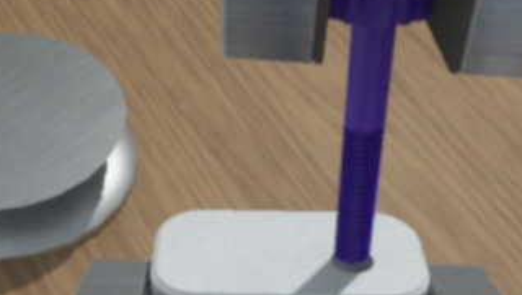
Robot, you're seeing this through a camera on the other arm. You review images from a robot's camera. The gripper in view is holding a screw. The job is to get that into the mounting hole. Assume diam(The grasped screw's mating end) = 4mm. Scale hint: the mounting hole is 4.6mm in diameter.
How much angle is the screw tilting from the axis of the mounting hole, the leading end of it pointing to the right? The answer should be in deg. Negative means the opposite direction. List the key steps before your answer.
Leading end at (351, 254)
20 mm back along its center line: (369, 67)
If it were straight, that would be at (378, 68)
The difference has a component of 8.4 px to the left
At about 11.43 px/mm, that's 8.4 / 11.43 = 0.7 mm
Its back end leans asin(0.7 / 20) = 2° that way, so its leading end points to the right
Final answer: 2
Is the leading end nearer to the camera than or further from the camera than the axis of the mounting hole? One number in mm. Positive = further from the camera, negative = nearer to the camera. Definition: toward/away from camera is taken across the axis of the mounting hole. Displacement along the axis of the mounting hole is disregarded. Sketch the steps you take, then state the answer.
Leading end at (351, 254), mounting hole at (352, 260)
Gap along the axis ≈ 0.7 mm
Pushed straight in, it lands at (351, 260)
Its miss has a component of 0.2 px nearer to the camera
Scale that way ≈ 5.48 px/mm
Offset = 0.2 / 5.48 = 0.0 mm
Final answer: 0.0
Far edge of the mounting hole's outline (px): (354, 248)
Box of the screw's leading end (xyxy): [332, 244, 370, 265]
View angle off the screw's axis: 55°
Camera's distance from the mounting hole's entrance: 8.4 cm
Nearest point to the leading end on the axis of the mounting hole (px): (353, 254)
